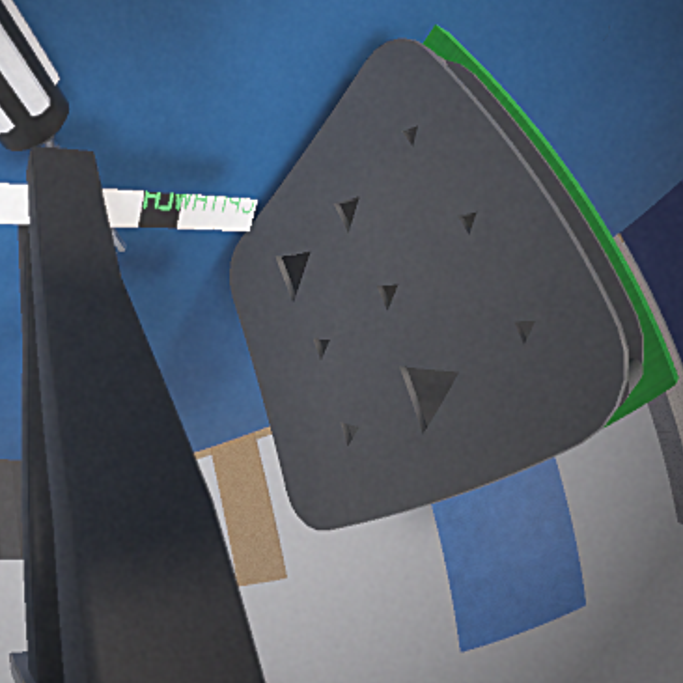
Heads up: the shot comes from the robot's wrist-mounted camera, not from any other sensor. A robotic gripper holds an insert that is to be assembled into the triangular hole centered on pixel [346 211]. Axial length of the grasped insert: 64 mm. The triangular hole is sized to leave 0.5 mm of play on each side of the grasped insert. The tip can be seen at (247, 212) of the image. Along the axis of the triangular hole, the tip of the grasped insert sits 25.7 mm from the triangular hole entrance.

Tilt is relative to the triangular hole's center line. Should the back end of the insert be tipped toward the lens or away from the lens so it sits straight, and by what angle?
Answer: Away from the lens, 3°

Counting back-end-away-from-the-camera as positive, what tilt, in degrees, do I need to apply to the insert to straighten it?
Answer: 3 degrees

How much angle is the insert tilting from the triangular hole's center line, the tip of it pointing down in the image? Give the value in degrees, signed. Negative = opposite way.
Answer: -1

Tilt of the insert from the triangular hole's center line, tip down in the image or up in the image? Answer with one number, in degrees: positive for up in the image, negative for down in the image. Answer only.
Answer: 1

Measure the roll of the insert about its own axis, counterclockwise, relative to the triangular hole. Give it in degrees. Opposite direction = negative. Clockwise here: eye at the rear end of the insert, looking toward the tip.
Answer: 0

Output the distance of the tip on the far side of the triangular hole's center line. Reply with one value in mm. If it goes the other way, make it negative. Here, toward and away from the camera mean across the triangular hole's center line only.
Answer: 8.6

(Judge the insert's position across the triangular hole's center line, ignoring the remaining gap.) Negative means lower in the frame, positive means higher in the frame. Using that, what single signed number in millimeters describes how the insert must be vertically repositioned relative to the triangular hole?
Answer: +2.5 mm

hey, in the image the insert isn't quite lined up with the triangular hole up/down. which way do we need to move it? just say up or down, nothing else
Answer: up
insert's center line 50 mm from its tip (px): (43, 201)
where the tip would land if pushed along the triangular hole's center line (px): (324, 218)
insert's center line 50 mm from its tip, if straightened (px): (40, 198)
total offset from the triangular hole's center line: 8.9 mm
